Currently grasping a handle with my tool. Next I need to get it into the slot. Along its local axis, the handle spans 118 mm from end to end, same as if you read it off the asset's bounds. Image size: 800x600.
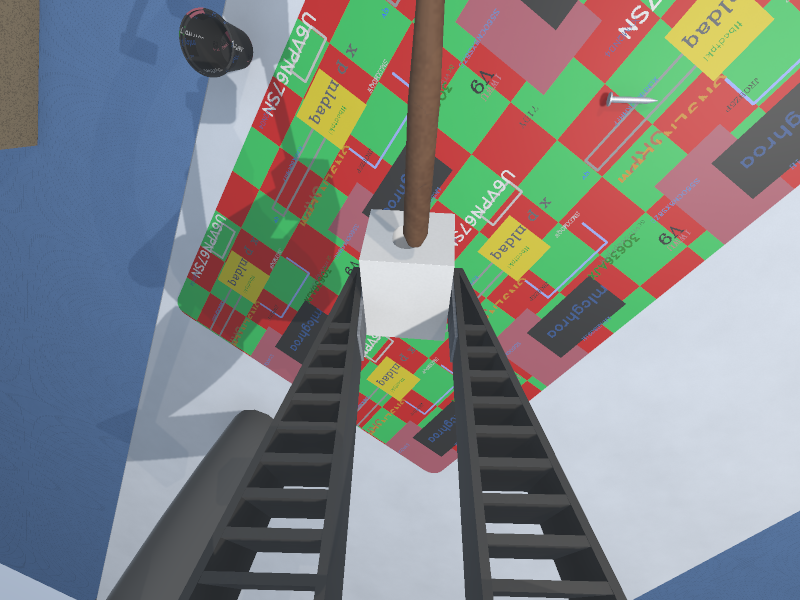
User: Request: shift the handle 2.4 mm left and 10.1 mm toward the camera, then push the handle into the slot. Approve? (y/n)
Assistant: No. That move goes the wrong way. Move the handle 2.4 mm left and 10.1 mm away from the camera. Then guide it straight in.
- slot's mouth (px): [407, 236]
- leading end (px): [414, 241]
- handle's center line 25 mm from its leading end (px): [420, 159]
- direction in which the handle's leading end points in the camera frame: [-0.02, 0.67, 0.74]
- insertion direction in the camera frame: [0.00, 0.66, 0.75]
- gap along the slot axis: 6.7 mm
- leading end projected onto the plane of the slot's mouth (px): [414, 258]
